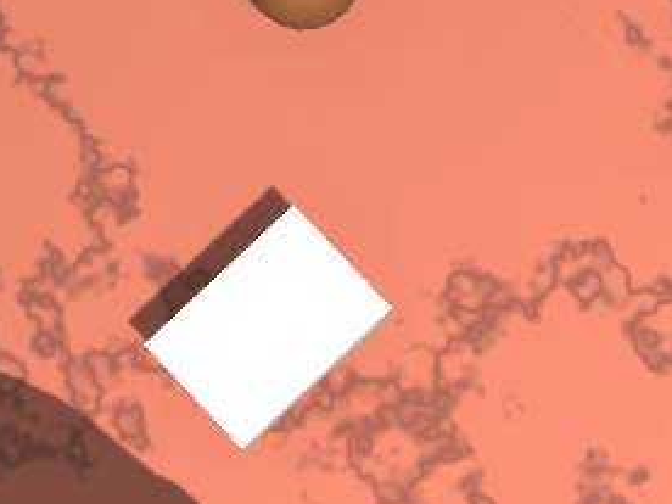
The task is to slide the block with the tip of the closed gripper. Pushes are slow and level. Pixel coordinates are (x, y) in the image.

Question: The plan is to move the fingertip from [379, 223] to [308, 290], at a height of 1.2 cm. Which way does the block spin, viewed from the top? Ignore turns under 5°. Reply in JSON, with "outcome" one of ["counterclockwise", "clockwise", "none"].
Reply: {"outcome": "none"}
